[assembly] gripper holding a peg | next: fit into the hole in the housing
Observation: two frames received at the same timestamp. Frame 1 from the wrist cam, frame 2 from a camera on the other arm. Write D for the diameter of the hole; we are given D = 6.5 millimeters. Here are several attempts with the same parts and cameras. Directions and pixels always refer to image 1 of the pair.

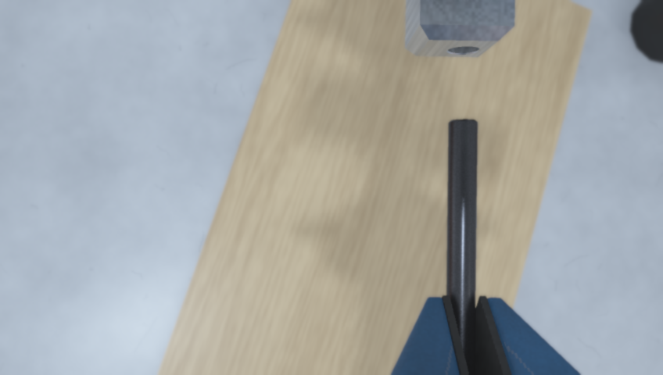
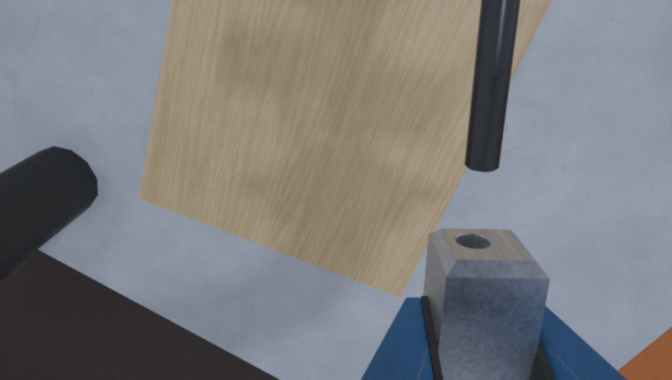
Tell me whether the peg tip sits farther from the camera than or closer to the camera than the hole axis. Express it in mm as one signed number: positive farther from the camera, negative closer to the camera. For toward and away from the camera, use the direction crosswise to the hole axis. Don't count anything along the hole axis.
0.0
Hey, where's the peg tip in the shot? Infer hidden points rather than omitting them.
(462, 120)
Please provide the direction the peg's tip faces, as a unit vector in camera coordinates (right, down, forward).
[0.01, -1.00, -0.02]

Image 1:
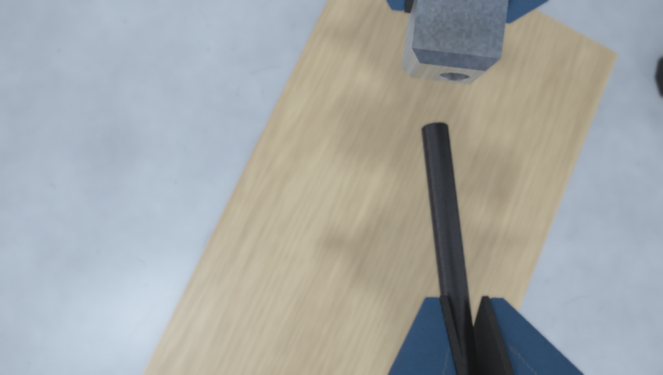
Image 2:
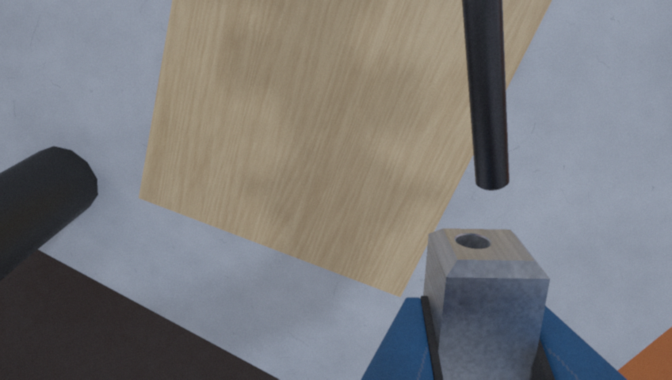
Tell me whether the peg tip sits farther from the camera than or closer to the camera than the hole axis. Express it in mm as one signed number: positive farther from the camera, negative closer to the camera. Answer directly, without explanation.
+1.2
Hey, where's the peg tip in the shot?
(434, 125)
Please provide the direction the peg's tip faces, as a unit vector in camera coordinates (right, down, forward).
[-0.08, -0.98, 0.15]

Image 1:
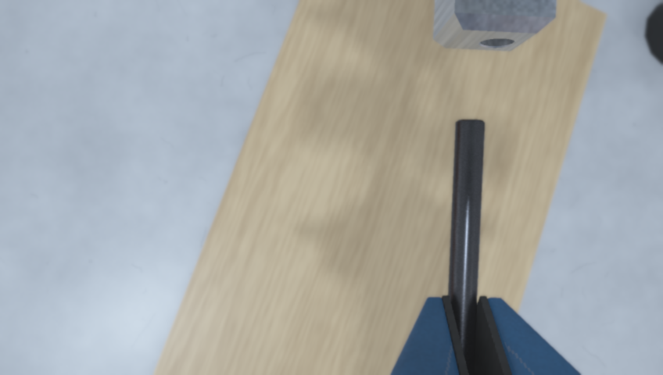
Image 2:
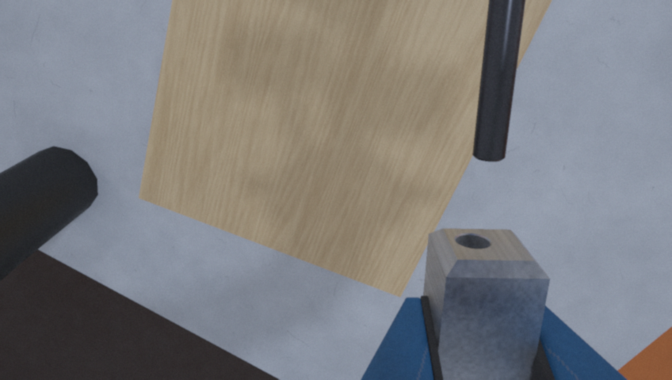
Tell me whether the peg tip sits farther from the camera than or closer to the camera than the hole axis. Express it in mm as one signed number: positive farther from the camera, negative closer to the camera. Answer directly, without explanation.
+5.1
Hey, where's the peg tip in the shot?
(470, 120)
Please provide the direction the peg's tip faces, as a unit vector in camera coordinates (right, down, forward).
[0.04, -1.00, -0.03]

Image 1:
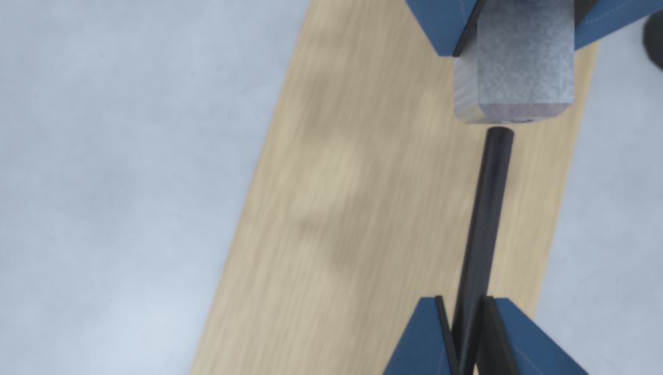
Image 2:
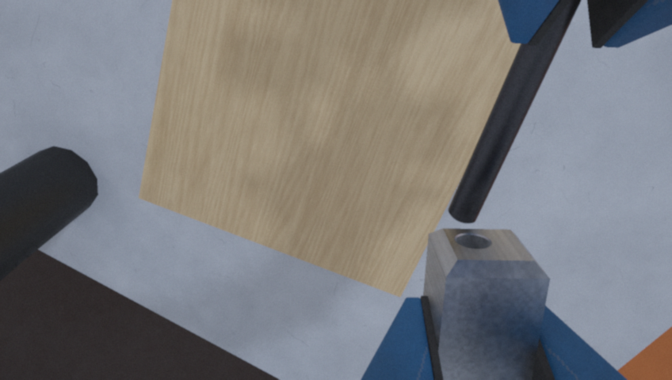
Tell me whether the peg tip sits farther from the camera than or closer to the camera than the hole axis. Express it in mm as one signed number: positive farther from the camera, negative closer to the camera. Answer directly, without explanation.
+9.4
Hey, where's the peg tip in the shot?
(500, 130)
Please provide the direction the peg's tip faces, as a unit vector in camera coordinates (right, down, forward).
[0.22, -0.96, 0.16]

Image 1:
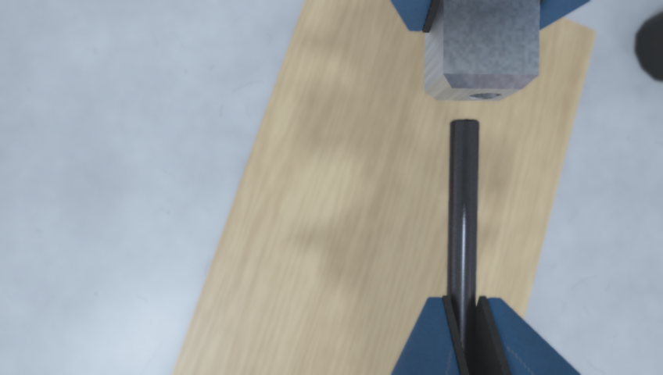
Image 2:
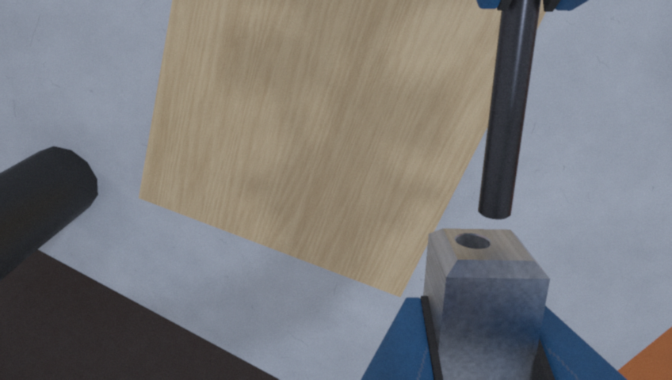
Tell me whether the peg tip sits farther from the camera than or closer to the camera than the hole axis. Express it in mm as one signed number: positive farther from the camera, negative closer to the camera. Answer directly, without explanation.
+0.4
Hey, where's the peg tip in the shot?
(464, 120)
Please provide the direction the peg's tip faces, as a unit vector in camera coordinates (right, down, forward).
[0.01, -1.00, -0.02]
